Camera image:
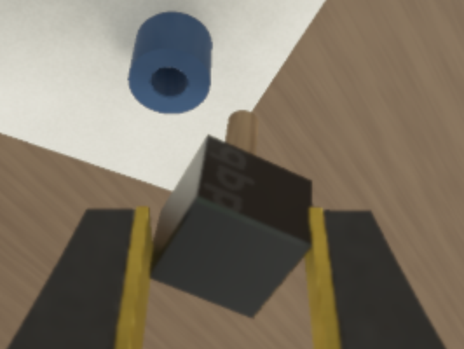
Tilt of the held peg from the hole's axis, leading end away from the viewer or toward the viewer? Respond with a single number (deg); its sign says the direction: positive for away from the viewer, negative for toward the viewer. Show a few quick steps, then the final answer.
If it were straight, the held peg would be seen about 40° from end-on
It's seen about 36° from end-on
Its tail end leans 40 - 36 = 4° toward the viewer, so its leading end points away from the viewer
=> 4
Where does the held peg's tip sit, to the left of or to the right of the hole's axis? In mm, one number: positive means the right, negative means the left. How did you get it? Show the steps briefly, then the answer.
Leading end at (243, 121), hole at (169, 82)
Gap along the axis ≈ 7.3 mm
Pushed straight in, it lands at (242, 95)
Its miss has a component of 74.2 px to the right
Scale that way ≈ 5.52 px/mm
Offset = 74.2 / 5.52 = 13.4 mm
=> 13.4
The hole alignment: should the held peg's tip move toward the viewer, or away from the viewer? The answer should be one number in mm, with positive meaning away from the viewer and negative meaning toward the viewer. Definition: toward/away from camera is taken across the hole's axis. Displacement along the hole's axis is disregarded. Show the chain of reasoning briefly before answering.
Leading end at (243, 121), hole at (169, 82)
Gap along the axis ≈ 7.3 mm
Pushed straight in, it lands at (242, 95)
Its miss has a component of 8.7 px away from the viewer
Scale that way ≈ 4.36 px/mm
Offset = 8.7 / 4.36 = 2.0 mm
=> -2.0
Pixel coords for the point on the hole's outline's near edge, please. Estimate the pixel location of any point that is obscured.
(169, 68)
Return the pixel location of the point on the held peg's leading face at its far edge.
(242, 133)
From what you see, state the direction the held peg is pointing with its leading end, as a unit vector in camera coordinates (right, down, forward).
[0.06, -0.54, 0.84]
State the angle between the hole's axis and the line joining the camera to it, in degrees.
37 degrees
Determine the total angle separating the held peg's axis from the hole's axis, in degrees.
7 degrees
